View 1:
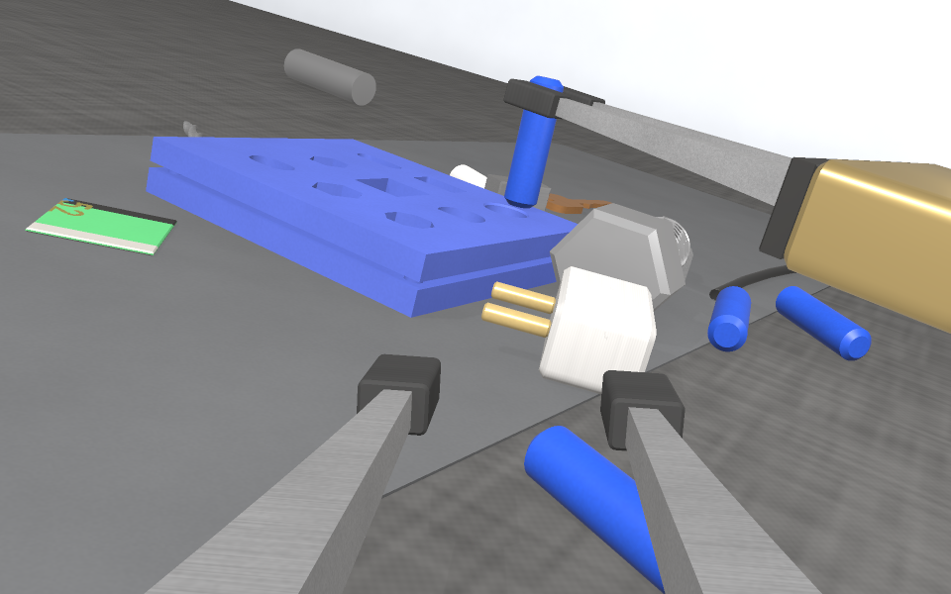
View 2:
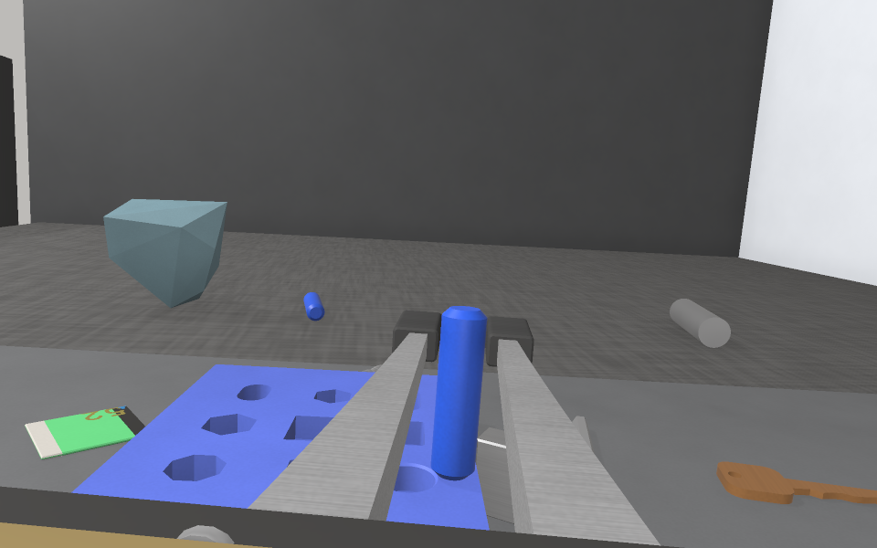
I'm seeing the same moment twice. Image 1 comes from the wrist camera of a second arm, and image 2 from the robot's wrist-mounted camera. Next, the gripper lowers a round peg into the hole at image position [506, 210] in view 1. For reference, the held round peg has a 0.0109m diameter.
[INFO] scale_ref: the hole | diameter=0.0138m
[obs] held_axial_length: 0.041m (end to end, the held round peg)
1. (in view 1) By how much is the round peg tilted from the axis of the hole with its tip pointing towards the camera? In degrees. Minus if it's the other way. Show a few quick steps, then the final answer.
If it were straight, the round peg would be seen about 79° from end-on
It's seen about 80° from end-on
Its top leans 80 - 79 = 1° away from the camera, so its tip points towards the camera
=> 1

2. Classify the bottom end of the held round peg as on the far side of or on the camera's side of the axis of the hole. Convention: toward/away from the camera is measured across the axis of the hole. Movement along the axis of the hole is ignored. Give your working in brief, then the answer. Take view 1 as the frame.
View 1: tip at (519, 205), hole at (506, 210)
View 2: tip at (452, 474), hole at (407, 476)
Let g be the gap along the axis, d the offset away from view 1's camera, and s the offset to the right in view 1
s ≈ 3.6 mm
In view 1 it looks 2.5 mm out along the axis: 0.98 g + 0.21 d = 2.5
In view 2 it looks 11.0 mm across the axis (right is positive): 0.87 d + 0.49 s = 11.0
Solving: g = 0.3 mm, d = 10.6 mm
=> Far side

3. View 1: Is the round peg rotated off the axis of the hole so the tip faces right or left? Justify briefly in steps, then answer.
Tip at (519, 205)
30 mm back along its center line: (540, 114)
If it were straight, that would be at (543, 115)
The difference has a component of 3.2 px left
At about 3.16 px/mm, that's 3.2 / 3.16 = 1.0 mm
Its top leans asin(1.0 / 30) = 2° that way, so its tip points right
=> Right
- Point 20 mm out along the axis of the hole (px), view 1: (522, 148)
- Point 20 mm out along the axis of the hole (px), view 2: (411, 398)
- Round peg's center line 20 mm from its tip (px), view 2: (458, 395)
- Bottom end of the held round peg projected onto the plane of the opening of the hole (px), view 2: (452, 475)
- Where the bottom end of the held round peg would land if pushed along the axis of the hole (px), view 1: (518, 206)

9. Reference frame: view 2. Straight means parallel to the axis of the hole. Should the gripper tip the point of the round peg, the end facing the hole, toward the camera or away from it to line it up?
Away from it

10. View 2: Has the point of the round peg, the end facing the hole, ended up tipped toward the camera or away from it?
Toward the camera
